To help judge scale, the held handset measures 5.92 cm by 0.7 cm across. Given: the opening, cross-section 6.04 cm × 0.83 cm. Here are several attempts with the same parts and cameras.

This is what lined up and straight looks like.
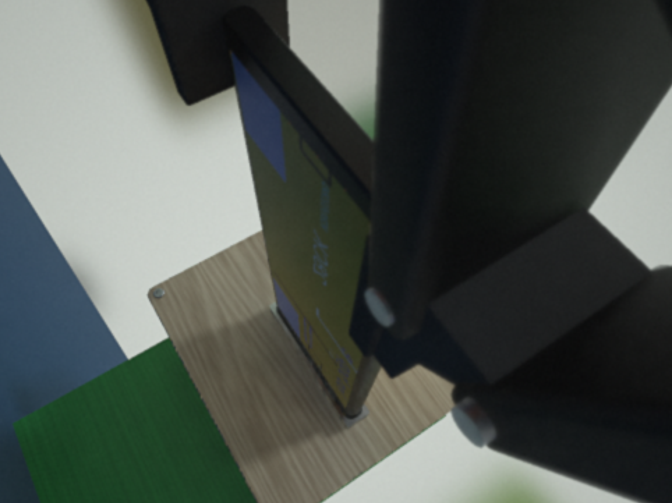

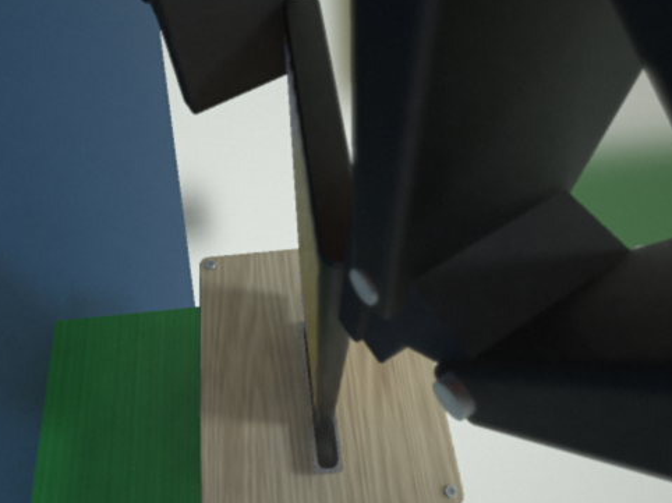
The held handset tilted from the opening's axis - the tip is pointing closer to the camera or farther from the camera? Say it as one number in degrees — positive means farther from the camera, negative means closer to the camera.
0
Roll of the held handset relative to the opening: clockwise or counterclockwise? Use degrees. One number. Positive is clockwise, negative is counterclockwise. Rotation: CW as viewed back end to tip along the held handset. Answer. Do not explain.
-1
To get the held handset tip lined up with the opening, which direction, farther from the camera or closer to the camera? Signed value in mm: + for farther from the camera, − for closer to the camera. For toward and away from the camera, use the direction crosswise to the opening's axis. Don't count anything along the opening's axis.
-15.6
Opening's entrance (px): (319, 391)
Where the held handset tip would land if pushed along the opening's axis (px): (316, 354)
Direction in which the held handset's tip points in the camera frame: [0.00, 0.41, 0.91]

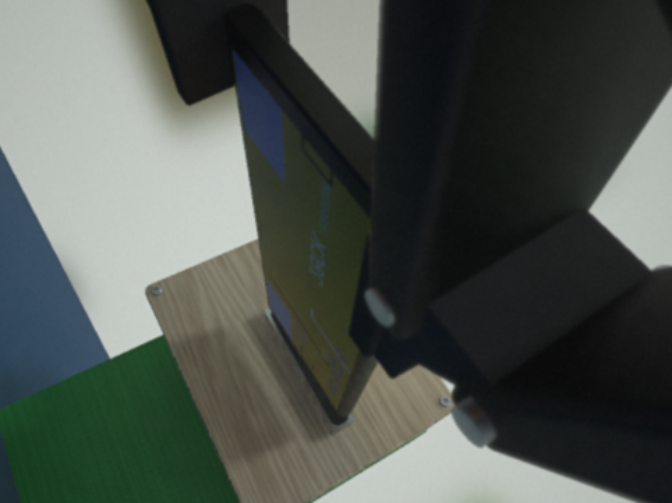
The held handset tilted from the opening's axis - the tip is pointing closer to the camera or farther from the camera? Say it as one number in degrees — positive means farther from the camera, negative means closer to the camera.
+2
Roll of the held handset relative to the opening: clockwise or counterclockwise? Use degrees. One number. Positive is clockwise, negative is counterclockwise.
-3
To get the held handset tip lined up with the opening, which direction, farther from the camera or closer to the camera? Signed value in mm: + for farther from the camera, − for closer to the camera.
+0.2
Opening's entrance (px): (307, 362)
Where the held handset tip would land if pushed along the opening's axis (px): (307, 362)
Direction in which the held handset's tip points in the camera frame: [-0.03, 0.42, 0.91]

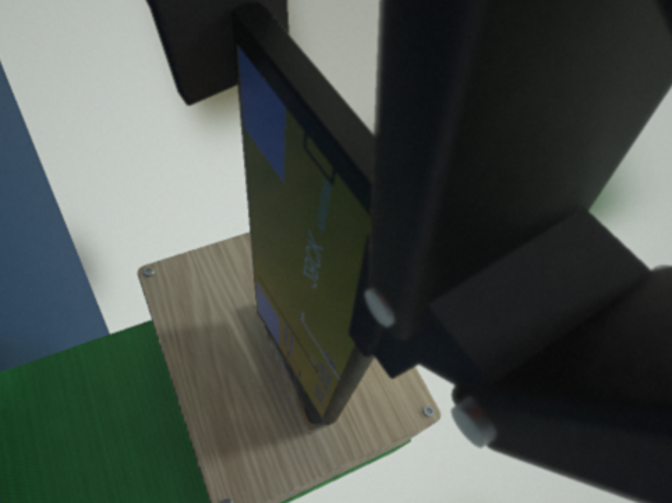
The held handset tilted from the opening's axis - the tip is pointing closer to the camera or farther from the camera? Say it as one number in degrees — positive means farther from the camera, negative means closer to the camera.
0
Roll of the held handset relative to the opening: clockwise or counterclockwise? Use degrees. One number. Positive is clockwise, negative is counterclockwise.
-7
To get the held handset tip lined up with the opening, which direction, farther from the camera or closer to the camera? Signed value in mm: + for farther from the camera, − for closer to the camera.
+3.6
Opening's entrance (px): (291, 357)
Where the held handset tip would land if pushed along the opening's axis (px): (294, 366)
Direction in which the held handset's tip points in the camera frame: [-0.08, 0.44, 0.89]

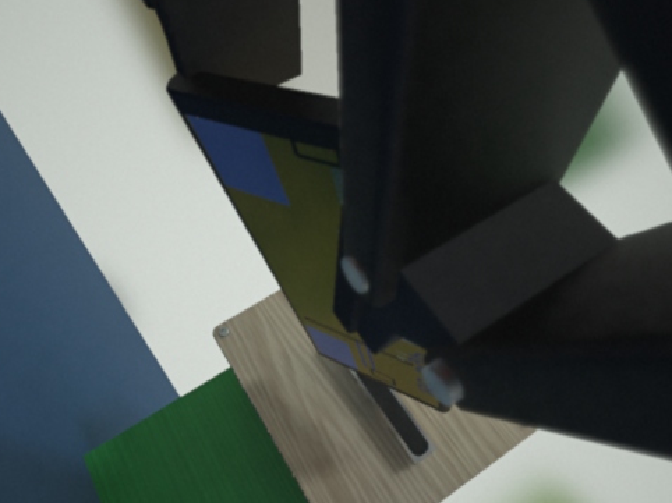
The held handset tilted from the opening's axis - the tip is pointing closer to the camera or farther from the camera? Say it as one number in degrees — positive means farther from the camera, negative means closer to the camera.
-1
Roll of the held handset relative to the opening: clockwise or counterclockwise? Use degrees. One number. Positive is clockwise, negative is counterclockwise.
-27
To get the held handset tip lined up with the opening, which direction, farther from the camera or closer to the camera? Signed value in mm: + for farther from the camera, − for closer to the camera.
-2.0
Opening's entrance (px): (381, 393)
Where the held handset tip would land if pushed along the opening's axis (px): (377, 387)
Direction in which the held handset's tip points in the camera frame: [0.22, 0.48, 0.85]

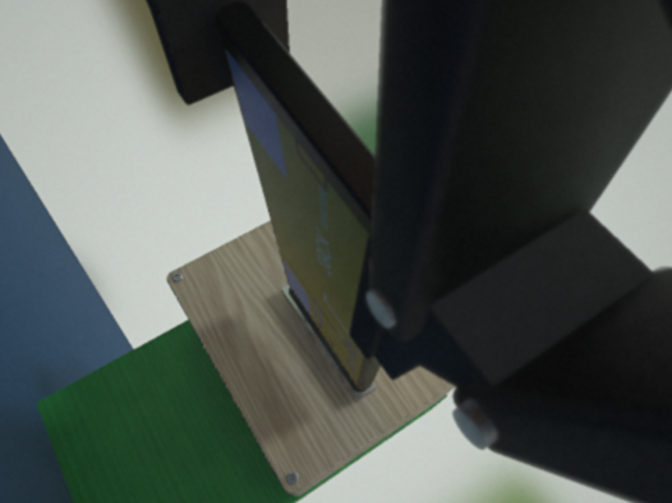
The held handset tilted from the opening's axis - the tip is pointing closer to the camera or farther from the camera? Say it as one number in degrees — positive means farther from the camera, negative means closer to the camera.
+5
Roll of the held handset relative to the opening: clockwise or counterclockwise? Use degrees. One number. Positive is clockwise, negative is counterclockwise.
0
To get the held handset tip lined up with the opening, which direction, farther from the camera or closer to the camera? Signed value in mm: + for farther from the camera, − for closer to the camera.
+2.7
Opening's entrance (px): (327, 335)
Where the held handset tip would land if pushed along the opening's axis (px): (327, 340)
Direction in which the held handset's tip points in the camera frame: [0.04, 0.33, 0.94]

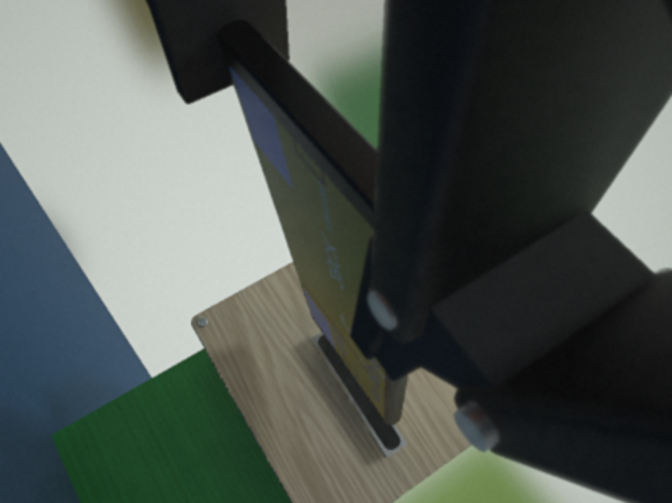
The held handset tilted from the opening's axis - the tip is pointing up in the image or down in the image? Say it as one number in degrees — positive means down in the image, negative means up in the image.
+7
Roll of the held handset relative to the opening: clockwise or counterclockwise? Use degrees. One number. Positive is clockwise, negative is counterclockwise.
0
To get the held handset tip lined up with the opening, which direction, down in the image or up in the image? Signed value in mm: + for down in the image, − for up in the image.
+7.4
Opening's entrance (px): (357, 389)
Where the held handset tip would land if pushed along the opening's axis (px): (346, 373)
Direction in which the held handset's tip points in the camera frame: [0.13, 0.44, 0.89]

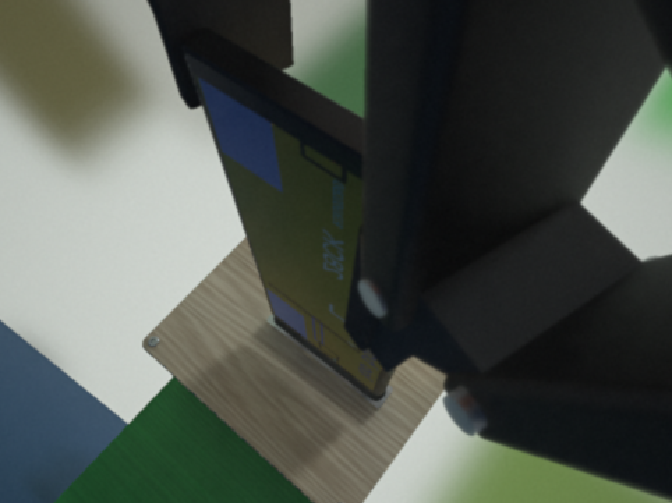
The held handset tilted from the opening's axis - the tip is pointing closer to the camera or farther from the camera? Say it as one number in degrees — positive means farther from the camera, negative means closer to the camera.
0
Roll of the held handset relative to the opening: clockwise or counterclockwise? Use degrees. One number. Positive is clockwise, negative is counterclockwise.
0
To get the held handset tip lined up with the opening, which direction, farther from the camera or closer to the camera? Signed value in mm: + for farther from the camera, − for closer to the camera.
+0.1
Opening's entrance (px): (327, 353)
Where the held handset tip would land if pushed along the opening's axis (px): (327, 353)
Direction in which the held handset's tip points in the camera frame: [0.04, 0.39, 0.92]
